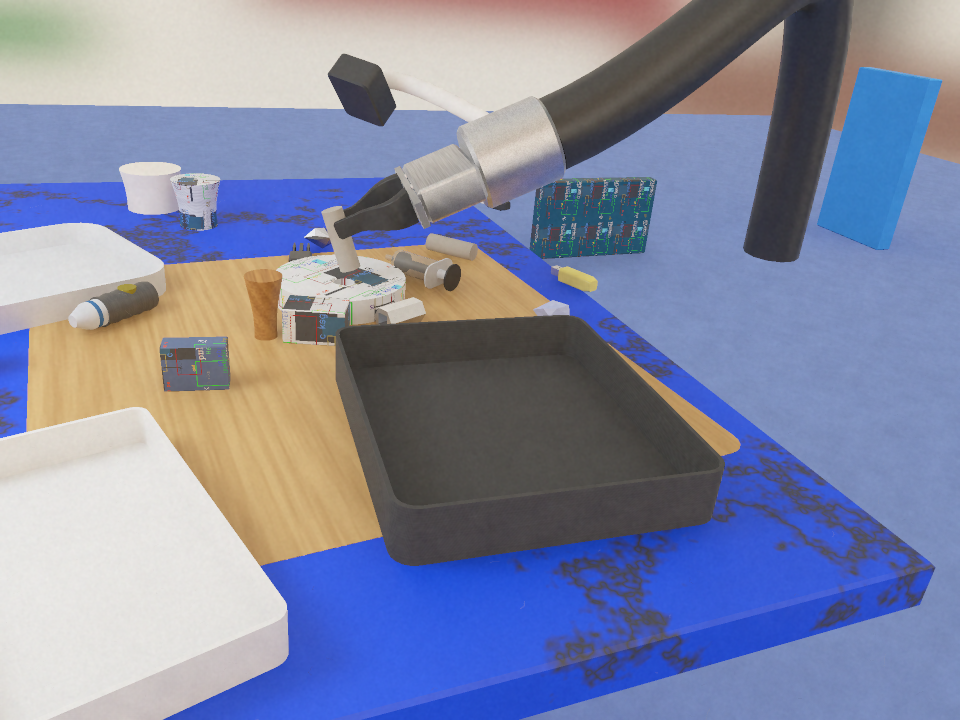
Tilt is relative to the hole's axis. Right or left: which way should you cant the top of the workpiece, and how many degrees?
Right, 17 degrees
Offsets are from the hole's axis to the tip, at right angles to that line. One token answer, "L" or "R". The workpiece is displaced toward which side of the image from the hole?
R
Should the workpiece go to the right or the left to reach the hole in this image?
The left
